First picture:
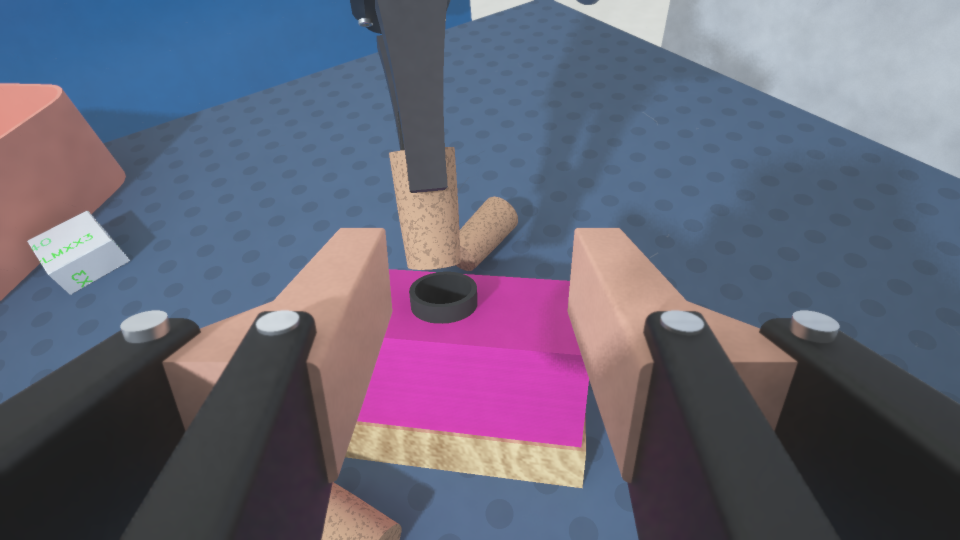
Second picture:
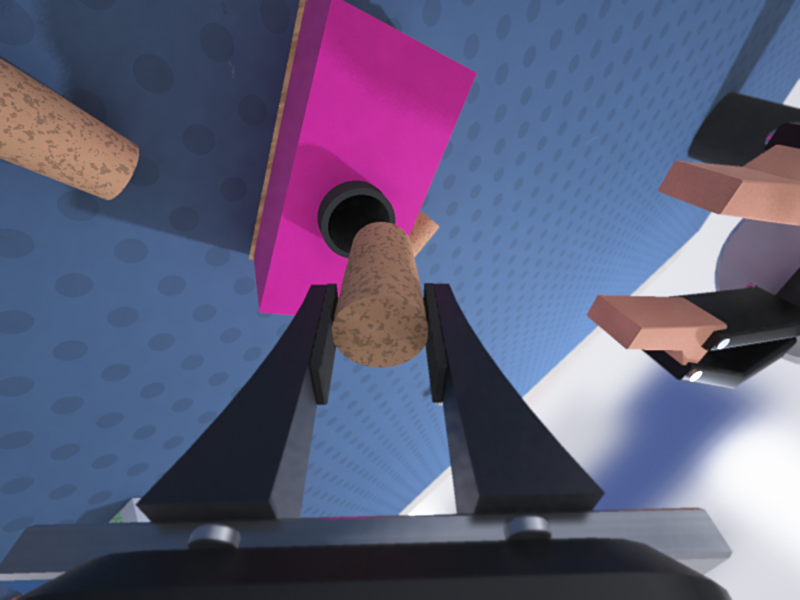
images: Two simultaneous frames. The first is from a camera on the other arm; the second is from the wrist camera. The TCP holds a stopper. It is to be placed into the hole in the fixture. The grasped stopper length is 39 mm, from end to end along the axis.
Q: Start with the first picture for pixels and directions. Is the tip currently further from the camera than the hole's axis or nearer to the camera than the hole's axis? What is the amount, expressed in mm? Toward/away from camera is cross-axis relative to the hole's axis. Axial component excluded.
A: 4 mm nearer
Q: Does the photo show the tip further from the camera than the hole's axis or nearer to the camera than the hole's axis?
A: nearer
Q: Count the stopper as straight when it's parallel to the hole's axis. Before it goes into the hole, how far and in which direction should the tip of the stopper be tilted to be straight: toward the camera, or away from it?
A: 19° away from the camera
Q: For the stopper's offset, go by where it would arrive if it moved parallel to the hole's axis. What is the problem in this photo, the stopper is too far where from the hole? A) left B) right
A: A
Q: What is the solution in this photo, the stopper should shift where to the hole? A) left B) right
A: B
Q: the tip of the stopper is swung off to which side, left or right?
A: right
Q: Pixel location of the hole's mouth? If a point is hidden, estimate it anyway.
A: [443, 288]
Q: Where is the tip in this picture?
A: [434, 264]
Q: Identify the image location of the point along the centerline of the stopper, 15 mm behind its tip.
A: [429, 221]
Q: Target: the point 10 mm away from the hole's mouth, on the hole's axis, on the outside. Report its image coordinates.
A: [441, 264]
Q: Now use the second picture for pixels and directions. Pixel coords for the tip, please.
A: [381, 249]
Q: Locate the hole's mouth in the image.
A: [359, 225]
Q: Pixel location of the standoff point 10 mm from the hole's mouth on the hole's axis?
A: [368, 239]
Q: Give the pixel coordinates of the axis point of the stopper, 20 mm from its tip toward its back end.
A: [381, 286]
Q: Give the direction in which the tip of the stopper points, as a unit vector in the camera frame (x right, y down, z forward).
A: [-0.03, -0.61, 0.79]
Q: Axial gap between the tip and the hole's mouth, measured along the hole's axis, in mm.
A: 13 mm
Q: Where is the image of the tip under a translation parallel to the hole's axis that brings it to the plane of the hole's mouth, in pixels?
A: [370, 231]
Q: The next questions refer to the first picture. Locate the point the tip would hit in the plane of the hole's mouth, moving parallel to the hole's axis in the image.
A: [436, 294]
